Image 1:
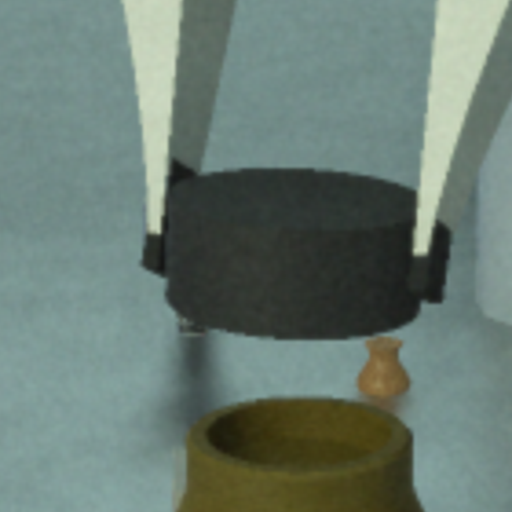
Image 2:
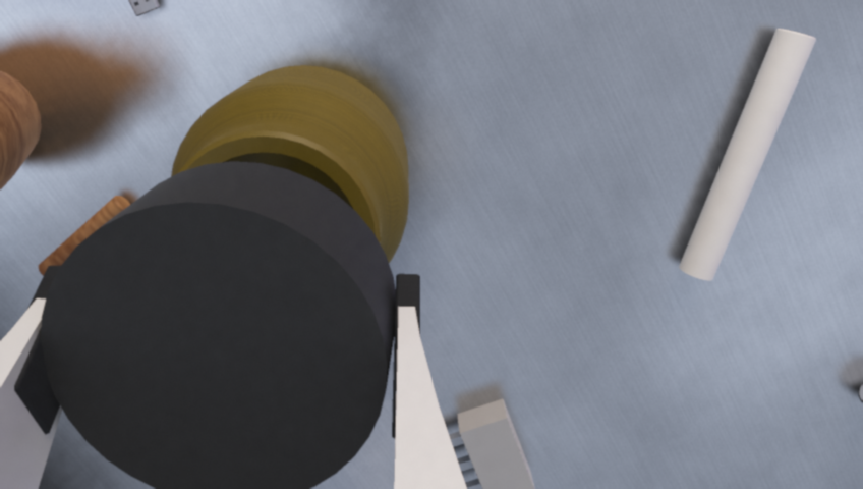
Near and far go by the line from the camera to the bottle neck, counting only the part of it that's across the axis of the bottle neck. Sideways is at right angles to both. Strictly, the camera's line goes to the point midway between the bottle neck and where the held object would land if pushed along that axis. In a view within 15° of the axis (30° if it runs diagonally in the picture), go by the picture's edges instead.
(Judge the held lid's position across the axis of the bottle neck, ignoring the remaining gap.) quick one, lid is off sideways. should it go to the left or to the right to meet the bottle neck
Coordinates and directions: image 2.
to the left
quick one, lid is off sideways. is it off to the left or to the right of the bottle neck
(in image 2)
to the right
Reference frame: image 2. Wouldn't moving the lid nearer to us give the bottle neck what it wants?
Yes
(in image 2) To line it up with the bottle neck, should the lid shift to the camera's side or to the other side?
the camera's side
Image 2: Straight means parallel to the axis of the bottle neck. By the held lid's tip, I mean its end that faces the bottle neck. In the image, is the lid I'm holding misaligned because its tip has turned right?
Yes
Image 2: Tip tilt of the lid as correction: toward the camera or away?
As correction, the tip should be tilted 3° away from the camera.
